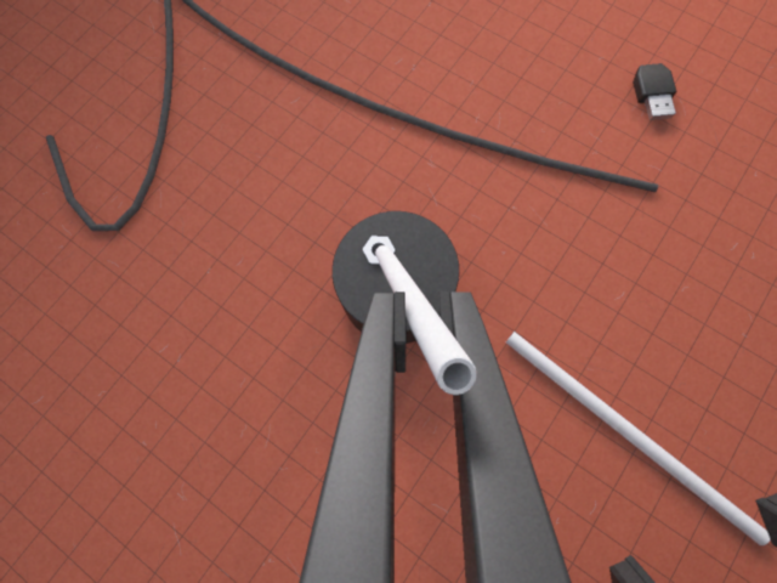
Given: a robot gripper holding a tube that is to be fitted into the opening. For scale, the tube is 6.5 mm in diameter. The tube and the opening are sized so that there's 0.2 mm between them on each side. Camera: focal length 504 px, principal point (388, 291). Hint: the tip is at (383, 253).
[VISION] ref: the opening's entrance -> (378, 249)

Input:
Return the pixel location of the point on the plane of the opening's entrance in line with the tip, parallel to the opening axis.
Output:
(384, 263)
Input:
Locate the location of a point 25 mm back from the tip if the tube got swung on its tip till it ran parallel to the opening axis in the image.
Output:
(380, 229)
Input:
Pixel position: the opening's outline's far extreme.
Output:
(377, 242)
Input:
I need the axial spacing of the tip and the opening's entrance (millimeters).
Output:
12.5
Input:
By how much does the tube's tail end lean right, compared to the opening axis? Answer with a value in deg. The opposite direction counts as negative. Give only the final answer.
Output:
4
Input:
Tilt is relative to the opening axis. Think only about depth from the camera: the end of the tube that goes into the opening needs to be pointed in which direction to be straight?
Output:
Toward the camera
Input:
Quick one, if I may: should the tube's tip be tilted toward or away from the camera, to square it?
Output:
Toward
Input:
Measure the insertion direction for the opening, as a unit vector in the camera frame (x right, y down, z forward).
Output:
[0.04, 0.28, 0.96]
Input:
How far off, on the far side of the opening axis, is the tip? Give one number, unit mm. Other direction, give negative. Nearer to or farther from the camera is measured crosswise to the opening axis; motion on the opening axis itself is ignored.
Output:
-6.9
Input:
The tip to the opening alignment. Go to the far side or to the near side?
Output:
Far side
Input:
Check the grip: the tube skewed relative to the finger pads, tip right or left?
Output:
Left
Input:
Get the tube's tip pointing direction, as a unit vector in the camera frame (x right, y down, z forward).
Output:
[-0.10, -0.22, 0.97]
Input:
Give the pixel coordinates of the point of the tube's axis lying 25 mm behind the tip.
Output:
(389, 263)
